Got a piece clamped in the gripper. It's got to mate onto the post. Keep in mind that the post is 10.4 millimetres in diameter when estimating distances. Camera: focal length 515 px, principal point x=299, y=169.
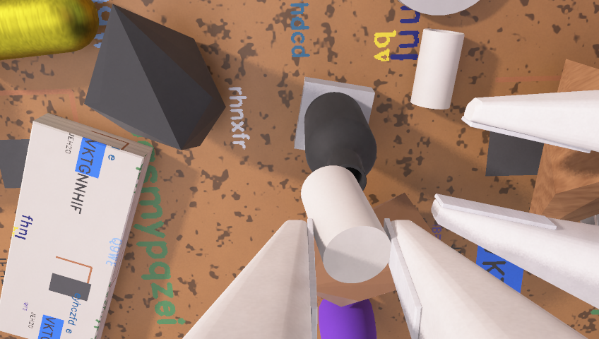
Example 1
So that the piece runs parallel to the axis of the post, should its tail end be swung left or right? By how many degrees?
Left, 8°
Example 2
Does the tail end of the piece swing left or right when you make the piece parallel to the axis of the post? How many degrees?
Left, 8°
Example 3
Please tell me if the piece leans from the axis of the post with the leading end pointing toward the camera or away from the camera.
Toward
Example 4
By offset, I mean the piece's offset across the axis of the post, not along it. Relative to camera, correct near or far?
Far
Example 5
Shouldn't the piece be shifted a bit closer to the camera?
No
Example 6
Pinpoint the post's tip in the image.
x=348, y=181
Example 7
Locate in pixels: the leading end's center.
x=329, y=190
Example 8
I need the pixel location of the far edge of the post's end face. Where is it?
x=351, y=198
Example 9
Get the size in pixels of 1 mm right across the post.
3.6
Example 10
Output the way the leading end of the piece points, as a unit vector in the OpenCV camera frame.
[-0.17, -0.46, 0.87]
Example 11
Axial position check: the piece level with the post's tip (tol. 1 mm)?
No
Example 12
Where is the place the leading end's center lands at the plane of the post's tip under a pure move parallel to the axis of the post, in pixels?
x=327, y=179
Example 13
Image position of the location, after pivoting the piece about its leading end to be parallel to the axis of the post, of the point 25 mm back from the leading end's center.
x=335, y=235
